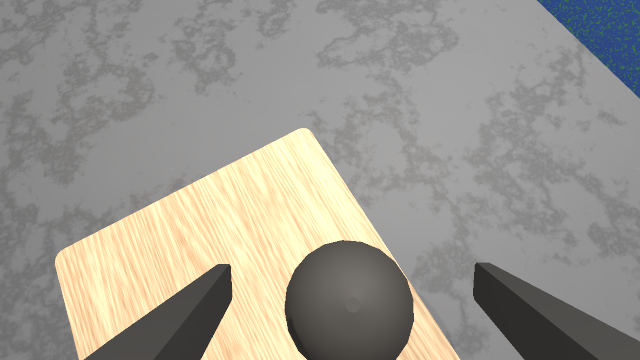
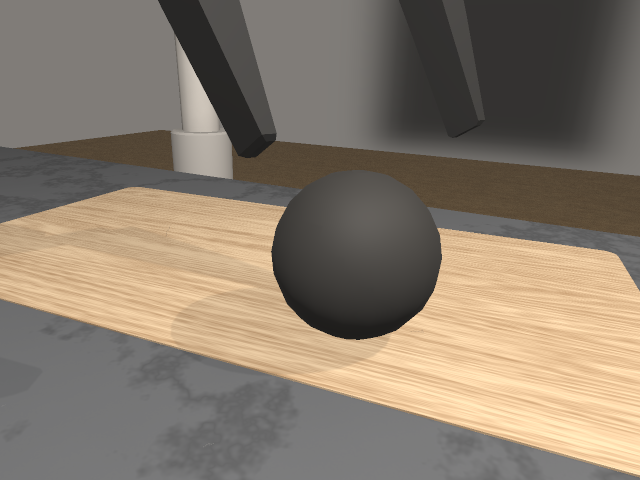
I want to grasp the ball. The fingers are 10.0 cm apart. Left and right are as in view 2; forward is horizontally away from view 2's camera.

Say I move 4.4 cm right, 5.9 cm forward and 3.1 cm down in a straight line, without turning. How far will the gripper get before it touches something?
About 3.9 cm
